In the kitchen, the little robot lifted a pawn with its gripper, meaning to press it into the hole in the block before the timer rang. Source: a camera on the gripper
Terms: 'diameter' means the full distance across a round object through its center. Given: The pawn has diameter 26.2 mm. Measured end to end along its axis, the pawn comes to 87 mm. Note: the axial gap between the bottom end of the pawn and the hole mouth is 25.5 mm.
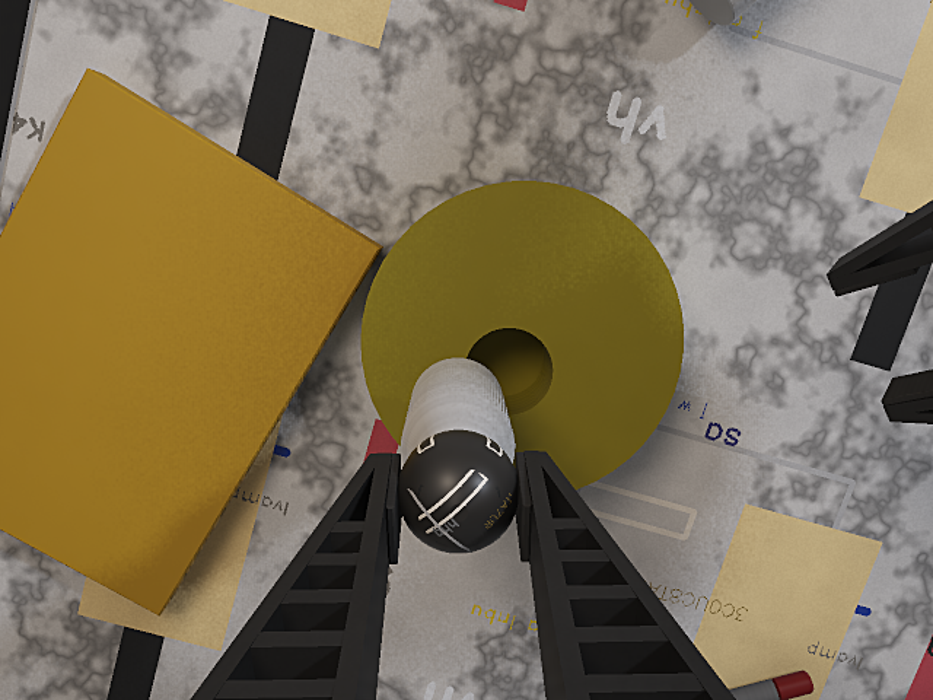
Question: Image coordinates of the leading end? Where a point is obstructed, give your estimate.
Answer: [457, 402]

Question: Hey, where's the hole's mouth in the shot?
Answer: [508, 371]

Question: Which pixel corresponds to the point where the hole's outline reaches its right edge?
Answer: [552, 371]

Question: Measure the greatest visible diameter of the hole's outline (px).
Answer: 89

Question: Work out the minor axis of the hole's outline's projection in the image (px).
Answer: 86

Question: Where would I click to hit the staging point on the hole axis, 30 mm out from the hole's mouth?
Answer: [515, 393]

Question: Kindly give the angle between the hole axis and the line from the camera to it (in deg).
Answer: 12

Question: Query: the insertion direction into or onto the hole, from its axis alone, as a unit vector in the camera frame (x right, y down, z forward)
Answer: [-0.01, -0.18, 0.98]

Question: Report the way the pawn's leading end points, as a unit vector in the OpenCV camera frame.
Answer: [-0.01, -0.16, 0.99]

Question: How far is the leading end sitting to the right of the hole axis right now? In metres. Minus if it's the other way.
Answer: -0.016

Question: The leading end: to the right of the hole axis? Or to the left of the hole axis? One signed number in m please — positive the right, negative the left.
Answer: -0.016

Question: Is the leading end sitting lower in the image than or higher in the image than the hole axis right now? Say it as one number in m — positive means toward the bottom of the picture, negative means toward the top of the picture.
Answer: 0.004

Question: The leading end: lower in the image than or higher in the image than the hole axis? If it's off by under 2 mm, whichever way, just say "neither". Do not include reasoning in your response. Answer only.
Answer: lower

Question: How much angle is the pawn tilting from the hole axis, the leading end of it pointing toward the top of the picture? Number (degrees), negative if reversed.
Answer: -1
